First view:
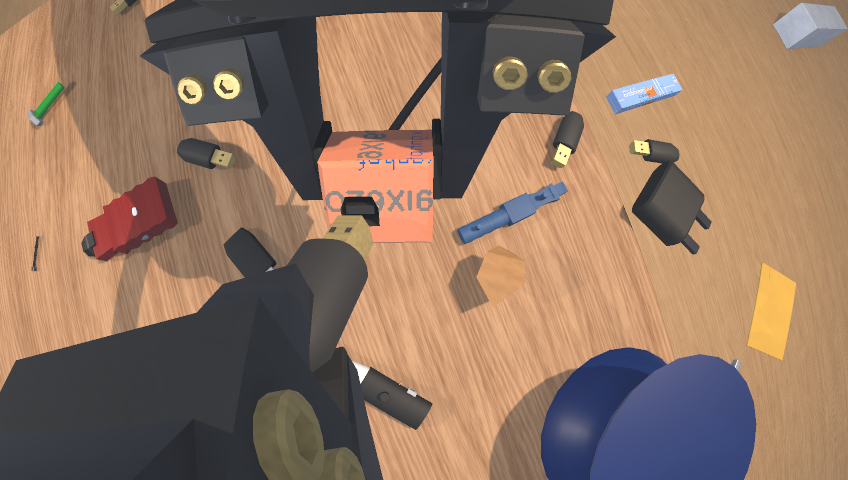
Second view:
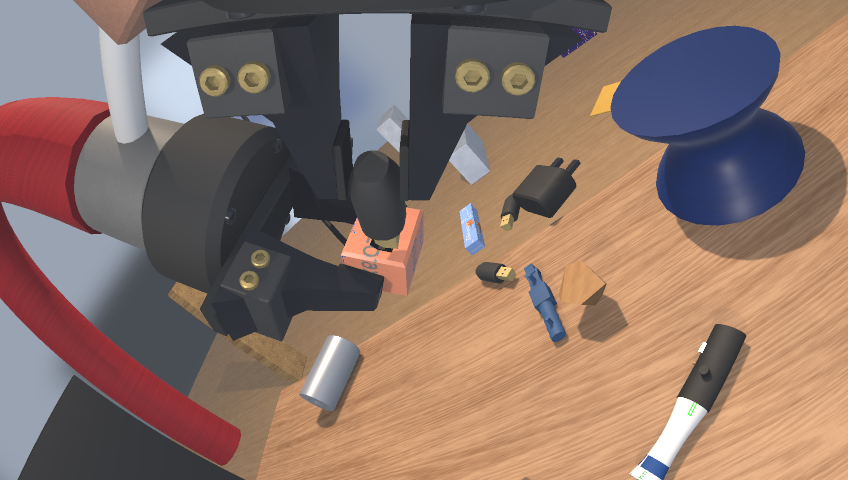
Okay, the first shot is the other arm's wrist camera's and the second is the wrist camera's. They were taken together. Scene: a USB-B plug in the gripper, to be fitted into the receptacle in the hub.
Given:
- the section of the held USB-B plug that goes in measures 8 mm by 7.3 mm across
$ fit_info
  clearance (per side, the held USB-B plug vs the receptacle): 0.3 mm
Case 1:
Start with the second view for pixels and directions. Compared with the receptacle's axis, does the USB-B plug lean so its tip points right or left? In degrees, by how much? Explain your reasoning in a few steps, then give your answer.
Tip at (388, 236)
30 mm back along its center line: (375, 184)
If it were straight, that would be at (381, 165)
The difference has a component of 7.8 px left
At about 3.92 px/mm, that's 7.8 / 3.92 = 2.0 mm
Its back end leans asin(2.0 / 30) = 4° that way, so its tip points right
Answer: Right, 4 degrees

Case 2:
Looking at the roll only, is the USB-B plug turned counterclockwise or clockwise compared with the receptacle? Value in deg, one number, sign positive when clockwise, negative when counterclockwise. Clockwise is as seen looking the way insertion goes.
-7

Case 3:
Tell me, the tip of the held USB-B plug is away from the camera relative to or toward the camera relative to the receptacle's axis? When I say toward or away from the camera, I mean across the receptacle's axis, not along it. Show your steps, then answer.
The second view: tip at (388, 236), receptacle at (383, 240)
The first view: tip at (353, 228), receptacle at (359, 211)
Let g be the gap along the axis, d the offset away from the second view's camera, and s the offset to the right in the second view
s ≈ 1.5 mm
In the second view it looks 0.9 mm out along the axis: 0.62 g + 0.79 d - 0.01 s = 0.9
In the first view it looks 3.9 mm out along the axis: 0.55 g - 0.51 d + 0.67 s = 3.9
Solving: g = 3.7 mm, d = -1.7 mm
Answer: Toward

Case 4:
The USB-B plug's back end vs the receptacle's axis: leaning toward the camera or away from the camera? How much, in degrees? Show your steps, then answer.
If it were straight, the USB-B plug would be seen about 38° from end-on
It's seen about 27° from end-on
Its back end leans 38 - 27 = 11° toward the camera, so its tip points away from the camera
Answer: Toward, 11 degrees
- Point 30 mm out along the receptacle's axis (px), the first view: (339, 308)
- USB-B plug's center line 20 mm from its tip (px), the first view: (317, 290)
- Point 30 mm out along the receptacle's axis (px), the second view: (376, 171)
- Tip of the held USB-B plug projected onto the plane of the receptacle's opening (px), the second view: (388, 243)
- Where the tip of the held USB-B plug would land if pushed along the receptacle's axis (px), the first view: (355, 219)

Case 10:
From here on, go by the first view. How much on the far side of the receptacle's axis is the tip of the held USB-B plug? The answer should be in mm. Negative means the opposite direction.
2.2

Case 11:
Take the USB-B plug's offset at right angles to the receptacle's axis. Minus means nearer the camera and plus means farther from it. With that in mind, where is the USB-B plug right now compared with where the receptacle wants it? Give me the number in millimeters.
+2.2 mm

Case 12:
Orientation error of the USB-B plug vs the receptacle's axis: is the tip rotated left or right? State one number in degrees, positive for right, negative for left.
12

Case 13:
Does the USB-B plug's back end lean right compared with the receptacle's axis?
No
